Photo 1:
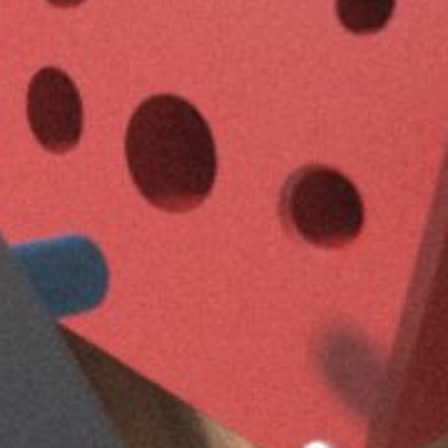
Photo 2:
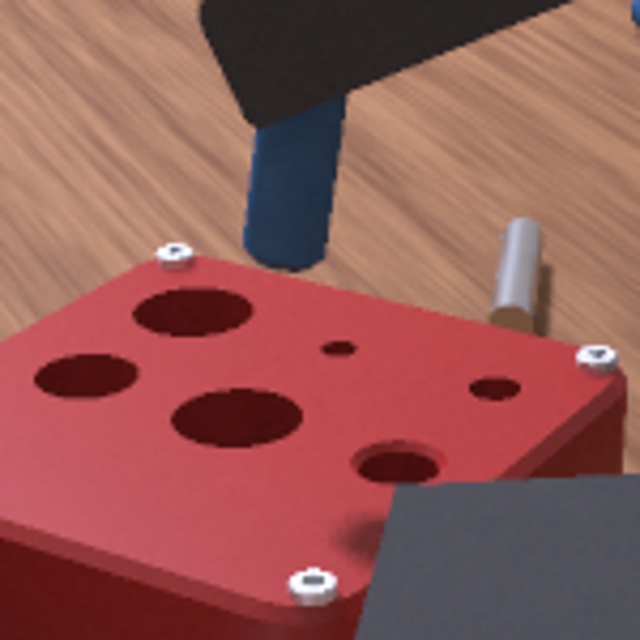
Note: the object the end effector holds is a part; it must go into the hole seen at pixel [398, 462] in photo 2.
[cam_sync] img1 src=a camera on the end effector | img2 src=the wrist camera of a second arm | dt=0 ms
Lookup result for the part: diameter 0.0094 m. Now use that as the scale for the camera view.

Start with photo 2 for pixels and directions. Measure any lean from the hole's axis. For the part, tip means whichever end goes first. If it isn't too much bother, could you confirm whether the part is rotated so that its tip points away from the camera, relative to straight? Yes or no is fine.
No
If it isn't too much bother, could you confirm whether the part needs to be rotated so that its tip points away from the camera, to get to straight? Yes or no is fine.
Yes
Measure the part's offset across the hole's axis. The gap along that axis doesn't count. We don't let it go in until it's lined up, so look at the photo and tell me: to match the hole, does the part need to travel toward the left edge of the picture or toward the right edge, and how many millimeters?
Toward the right edge, 12.8 mm
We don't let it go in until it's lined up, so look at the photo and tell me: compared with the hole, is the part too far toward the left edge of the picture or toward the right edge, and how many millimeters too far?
Toward the left edge, 12.8 mm
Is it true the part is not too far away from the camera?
No
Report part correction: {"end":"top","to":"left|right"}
{"end":"top","to":"left"}
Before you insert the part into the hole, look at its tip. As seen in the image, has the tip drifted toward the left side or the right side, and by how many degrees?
The left side, 10 degrees
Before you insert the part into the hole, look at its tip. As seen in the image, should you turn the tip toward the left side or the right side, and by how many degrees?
The right side, 10 degrees
